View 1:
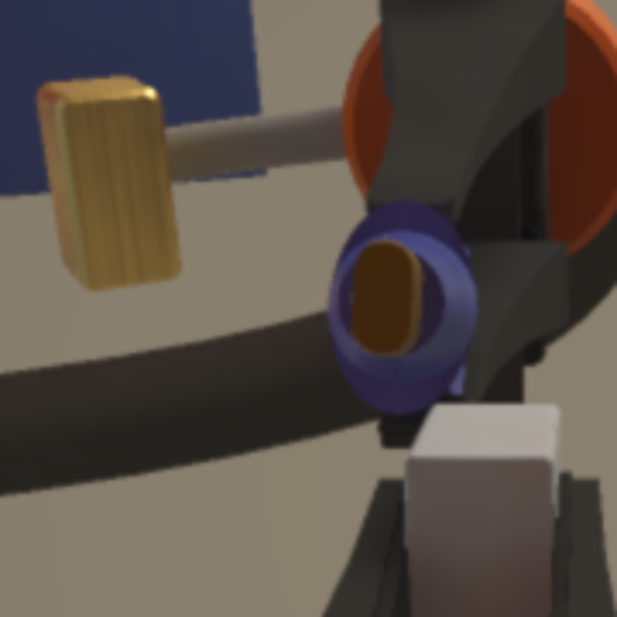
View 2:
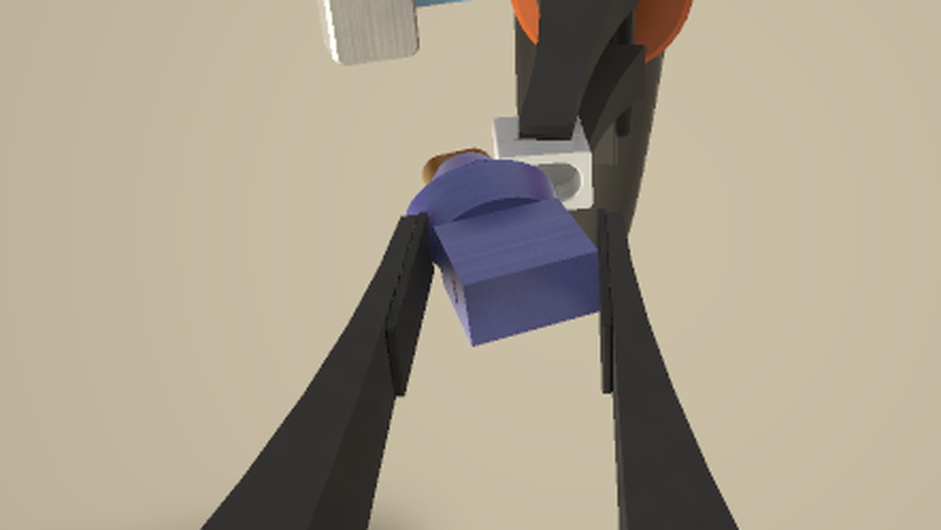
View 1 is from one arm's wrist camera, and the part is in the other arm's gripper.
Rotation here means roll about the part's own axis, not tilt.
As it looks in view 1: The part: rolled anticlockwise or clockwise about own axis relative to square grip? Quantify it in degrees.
3 degrees clockwise

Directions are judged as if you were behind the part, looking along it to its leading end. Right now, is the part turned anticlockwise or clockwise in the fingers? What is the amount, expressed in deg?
3 degrees anticlockwise

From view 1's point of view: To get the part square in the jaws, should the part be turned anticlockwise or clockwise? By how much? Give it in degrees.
3 degrees anticlockwise
